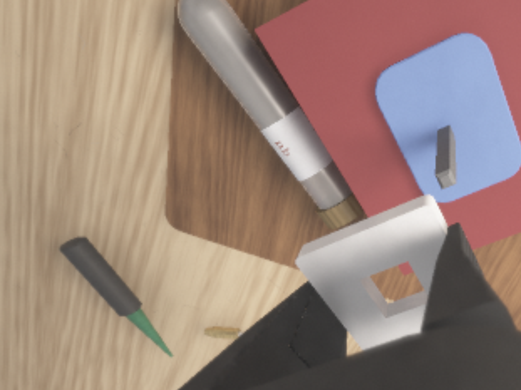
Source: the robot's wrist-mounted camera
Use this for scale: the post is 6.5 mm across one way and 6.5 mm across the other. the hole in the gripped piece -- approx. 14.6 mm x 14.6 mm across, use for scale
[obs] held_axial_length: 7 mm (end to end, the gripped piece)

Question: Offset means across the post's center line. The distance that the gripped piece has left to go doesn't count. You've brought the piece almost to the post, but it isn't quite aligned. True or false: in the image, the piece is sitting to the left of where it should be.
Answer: True

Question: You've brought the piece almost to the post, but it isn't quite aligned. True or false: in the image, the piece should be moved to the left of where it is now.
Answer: False

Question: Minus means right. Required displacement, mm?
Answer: -12.8 mm

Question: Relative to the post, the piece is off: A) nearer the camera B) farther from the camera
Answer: B
